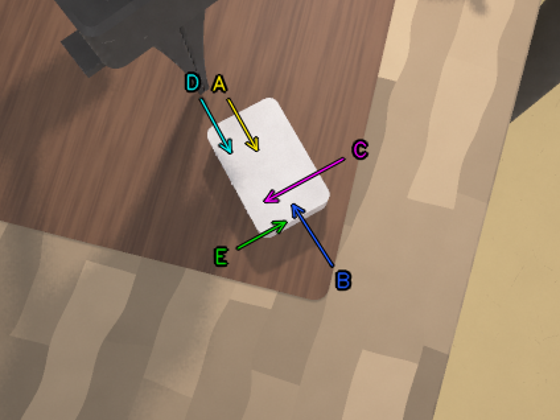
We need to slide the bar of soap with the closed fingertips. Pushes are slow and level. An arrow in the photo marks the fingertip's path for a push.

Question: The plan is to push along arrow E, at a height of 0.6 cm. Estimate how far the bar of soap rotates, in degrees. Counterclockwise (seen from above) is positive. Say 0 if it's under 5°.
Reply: 20
